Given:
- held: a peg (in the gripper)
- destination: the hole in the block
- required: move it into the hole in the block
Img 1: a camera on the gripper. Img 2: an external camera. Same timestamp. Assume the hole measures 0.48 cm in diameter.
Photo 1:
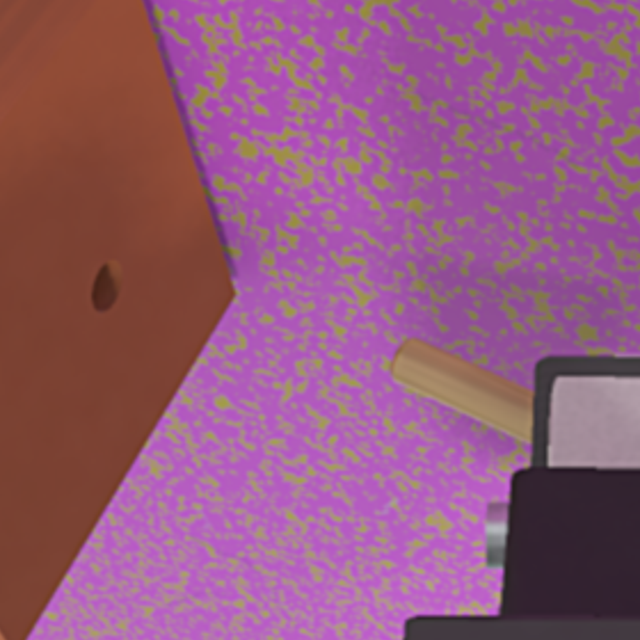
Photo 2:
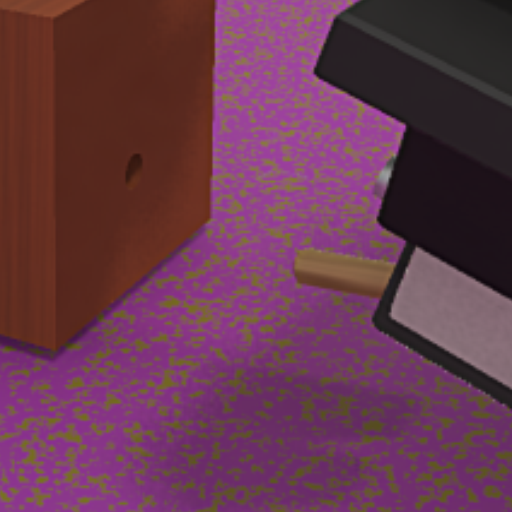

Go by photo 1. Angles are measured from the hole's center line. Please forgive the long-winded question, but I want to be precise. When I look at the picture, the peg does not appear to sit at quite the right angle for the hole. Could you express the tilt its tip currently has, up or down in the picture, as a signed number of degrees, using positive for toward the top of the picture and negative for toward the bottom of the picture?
+9°
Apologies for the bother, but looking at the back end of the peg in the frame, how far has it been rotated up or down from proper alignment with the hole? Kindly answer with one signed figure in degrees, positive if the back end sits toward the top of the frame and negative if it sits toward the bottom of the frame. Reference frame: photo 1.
-9°
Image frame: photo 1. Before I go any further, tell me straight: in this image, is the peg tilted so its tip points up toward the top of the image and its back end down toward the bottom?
Yes
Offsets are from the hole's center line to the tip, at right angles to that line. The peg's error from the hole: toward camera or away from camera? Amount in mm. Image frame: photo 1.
Away from camera, 7 mm.
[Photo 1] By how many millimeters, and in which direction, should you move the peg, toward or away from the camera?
7 mm toward the camera
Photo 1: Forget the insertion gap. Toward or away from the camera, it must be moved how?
Toward the camera
